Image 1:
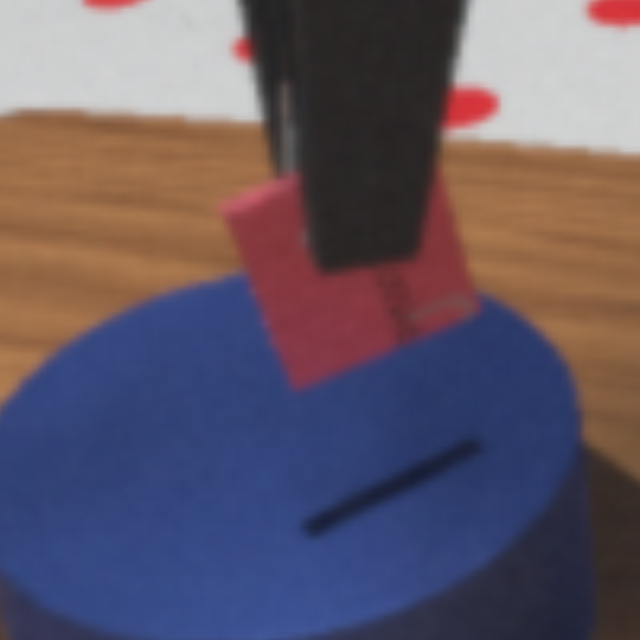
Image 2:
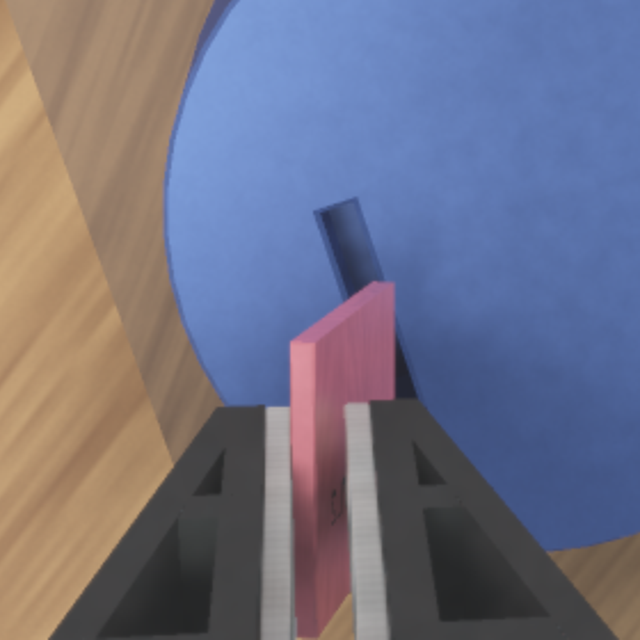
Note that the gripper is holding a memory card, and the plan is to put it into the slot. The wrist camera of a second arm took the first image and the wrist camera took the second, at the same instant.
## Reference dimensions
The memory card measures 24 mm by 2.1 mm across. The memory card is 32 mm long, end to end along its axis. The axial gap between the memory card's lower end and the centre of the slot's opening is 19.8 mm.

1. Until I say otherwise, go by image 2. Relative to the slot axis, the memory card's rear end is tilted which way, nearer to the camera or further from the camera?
nearer
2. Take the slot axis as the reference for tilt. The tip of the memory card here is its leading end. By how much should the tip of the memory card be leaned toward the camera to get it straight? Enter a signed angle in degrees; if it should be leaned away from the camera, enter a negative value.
12°
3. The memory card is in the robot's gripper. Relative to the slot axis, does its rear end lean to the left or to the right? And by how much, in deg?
left, 13°
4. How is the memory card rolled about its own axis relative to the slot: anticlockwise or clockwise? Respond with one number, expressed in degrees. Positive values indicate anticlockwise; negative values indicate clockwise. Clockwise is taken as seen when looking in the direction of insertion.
-16
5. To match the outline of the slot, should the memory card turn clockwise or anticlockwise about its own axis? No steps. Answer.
anticlockwise
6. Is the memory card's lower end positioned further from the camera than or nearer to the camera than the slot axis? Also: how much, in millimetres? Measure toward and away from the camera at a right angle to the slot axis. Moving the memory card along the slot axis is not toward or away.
further, 1.8 mm
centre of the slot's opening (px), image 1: (392, 482)
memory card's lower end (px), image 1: (385, 346)
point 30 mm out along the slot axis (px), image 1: (361, 279)
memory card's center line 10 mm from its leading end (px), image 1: (367, 293)
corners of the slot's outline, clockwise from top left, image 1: (296, 520), (467, 433), (485, 446), (313, 534)
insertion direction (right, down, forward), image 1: [0.09, 0.76, 0.65]
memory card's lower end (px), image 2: (384, 402)
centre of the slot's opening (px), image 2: (372, 316)
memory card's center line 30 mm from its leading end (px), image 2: (309, 484)
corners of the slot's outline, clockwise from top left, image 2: (319, 214), (353, 203), (423, 415), (391, 425)
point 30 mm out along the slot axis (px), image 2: (385, 429)
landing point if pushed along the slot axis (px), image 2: (376, 331)
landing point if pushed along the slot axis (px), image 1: (404, 477)
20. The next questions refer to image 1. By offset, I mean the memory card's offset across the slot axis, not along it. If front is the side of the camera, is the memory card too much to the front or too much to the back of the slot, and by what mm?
Too much to the back, 0.7 mm.
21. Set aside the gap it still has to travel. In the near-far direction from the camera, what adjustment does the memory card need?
Move it nearer the camera.
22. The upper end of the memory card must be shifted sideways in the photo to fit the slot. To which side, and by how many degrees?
Right, 7°
